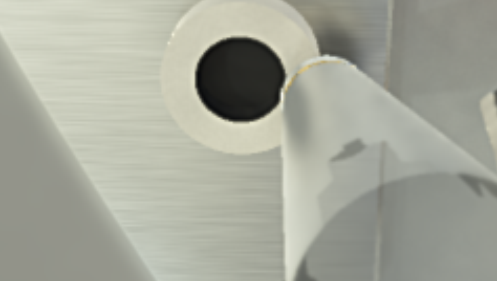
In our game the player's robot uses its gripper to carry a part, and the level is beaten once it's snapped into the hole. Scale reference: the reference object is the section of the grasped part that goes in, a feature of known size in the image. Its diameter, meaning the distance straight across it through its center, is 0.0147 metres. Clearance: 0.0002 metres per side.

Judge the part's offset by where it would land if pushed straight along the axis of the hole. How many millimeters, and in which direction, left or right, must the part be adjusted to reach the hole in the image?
14 mm, left

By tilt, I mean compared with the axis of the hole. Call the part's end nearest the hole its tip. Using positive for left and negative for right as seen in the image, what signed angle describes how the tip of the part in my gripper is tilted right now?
5°

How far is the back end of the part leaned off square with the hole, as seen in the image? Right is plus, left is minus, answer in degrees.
5°

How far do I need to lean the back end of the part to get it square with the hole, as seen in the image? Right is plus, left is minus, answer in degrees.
-5°

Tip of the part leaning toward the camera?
No

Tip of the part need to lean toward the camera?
Yes

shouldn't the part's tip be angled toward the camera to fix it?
yes

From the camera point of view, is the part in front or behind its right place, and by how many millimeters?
Behind, 2 mm

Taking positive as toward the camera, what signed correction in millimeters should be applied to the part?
+2 mm
